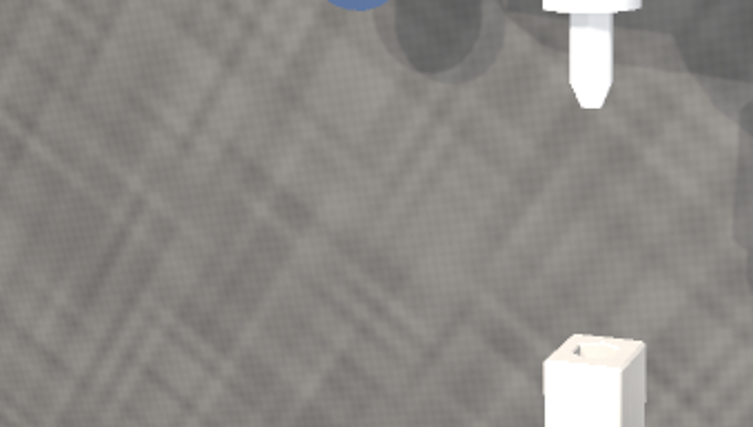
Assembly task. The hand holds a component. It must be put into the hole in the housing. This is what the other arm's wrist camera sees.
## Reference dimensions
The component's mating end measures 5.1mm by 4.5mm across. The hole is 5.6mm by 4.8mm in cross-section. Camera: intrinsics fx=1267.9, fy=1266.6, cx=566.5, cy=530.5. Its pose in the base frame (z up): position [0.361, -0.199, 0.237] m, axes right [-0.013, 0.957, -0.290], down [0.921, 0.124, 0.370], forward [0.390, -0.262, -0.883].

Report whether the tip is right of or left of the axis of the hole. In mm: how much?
0.3 mm left

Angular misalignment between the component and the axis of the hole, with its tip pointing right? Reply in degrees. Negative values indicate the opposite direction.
0

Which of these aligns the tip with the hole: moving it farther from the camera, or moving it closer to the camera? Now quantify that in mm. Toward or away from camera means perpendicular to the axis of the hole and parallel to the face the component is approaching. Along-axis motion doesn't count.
8.4 mm closer

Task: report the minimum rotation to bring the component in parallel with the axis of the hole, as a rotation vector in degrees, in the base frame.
[0, 0, 0]

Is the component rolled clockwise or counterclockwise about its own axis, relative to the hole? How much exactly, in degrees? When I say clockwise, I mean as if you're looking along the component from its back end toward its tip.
10° counterclockwise

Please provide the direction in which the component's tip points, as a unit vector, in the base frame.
[1.00, 0.00, -0.09]

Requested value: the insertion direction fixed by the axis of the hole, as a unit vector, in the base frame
[1.00, 0.00, -0.09]

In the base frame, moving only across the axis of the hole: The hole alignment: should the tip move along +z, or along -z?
+z

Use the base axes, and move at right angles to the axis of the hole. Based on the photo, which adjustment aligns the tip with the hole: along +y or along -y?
+y

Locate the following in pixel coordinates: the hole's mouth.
[595, 350]

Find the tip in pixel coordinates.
[592, 106]

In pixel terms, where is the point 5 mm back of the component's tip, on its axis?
[592, 59]

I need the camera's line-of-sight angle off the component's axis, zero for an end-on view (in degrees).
81

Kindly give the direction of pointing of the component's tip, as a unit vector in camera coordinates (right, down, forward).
[0.01, 0.88, 0.47]

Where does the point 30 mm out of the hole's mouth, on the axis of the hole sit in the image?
[595, 80]

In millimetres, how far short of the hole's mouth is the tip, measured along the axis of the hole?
26.0 mm

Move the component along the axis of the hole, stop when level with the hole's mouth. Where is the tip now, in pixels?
[592, 326]

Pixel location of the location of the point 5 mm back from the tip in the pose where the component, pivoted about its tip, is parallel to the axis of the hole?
[592, 59]

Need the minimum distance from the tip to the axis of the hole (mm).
8.5
